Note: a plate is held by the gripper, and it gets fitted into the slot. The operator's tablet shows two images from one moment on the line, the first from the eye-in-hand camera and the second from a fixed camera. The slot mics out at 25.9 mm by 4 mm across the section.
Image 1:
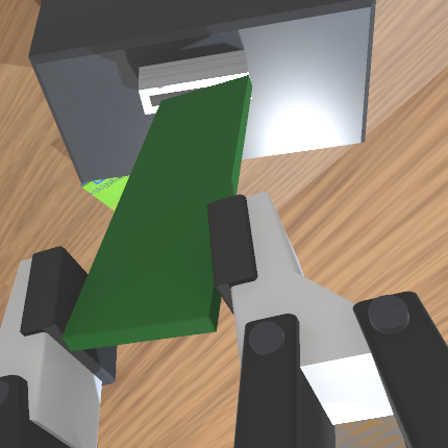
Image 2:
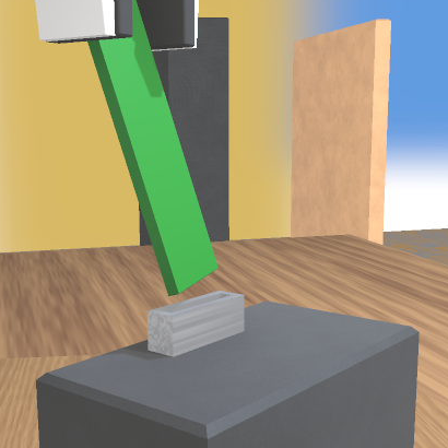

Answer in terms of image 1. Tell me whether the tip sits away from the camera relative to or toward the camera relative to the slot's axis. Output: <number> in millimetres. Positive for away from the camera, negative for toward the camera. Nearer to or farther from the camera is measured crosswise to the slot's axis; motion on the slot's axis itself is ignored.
-3.8

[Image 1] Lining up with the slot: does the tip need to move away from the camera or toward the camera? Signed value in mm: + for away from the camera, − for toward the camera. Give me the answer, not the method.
3.8

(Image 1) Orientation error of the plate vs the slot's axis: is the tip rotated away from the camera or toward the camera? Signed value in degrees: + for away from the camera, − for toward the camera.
14

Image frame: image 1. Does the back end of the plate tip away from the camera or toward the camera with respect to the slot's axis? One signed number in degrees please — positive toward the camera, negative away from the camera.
14

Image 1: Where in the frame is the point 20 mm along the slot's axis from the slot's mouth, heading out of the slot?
(199, 141)

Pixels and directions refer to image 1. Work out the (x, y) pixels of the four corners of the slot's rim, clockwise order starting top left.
(149, 95), (240, 81), (241, 92), (151, 106)

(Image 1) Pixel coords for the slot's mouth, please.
(195, 94)

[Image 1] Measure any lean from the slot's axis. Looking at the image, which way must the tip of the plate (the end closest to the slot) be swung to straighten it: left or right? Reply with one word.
left

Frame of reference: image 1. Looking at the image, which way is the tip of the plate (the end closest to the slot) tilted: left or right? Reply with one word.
right

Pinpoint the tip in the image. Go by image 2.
(194, 281)

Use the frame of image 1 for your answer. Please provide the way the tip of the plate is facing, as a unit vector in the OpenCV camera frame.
[0.19, -0.56, 0.81]

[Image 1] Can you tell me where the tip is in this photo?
(205, 93)

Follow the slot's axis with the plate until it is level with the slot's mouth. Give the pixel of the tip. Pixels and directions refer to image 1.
(204, 82)

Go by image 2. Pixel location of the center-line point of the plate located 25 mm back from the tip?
(168, 197)

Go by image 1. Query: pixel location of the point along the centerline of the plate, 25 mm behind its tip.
(192, 138)

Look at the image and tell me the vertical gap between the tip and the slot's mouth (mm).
4.9

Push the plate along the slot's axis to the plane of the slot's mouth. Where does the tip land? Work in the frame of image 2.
(194, 298)

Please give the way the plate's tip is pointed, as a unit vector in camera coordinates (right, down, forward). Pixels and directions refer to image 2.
[0.30, 0.94, 0.13]

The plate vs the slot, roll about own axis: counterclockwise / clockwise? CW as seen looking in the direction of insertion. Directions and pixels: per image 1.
Counterclockwise

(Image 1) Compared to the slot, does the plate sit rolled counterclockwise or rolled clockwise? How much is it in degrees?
13° counterclockwise

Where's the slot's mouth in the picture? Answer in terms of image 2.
(197, 302)

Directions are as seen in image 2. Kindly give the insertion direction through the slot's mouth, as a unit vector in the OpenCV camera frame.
[0.02, 0.98, 0.19]

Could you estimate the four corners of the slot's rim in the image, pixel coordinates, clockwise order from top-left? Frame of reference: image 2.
(160, 310), (220, 293), (231, 295), (171, 313)

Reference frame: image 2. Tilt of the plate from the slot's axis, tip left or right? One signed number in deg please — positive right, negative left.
17

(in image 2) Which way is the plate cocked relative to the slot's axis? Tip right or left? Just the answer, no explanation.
Right

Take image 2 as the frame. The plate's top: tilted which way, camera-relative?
Away from the camera.

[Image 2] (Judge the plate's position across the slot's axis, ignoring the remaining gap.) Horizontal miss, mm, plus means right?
-0.7 mm

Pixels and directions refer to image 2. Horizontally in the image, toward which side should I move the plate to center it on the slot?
The right.
